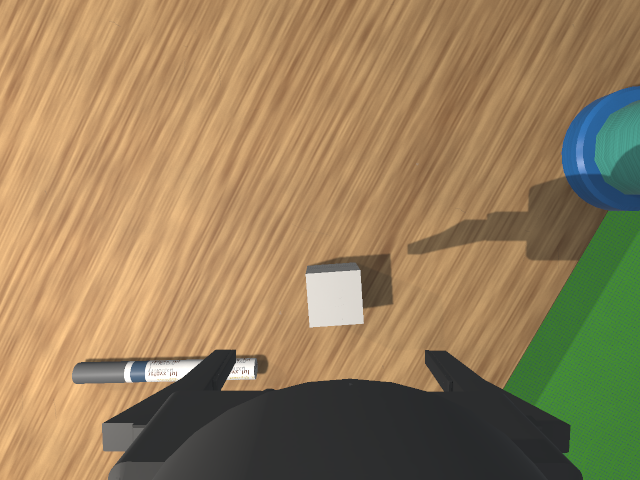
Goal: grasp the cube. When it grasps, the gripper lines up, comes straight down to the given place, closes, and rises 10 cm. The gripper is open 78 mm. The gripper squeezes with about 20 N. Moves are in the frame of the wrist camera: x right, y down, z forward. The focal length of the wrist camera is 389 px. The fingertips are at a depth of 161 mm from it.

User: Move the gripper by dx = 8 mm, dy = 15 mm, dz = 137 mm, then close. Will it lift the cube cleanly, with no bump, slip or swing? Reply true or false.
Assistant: false

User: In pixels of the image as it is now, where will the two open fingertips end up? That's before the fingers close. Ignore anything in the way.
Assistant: (285, 321) and (387, 321)

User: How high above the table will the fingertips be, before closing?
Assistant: 14 mm
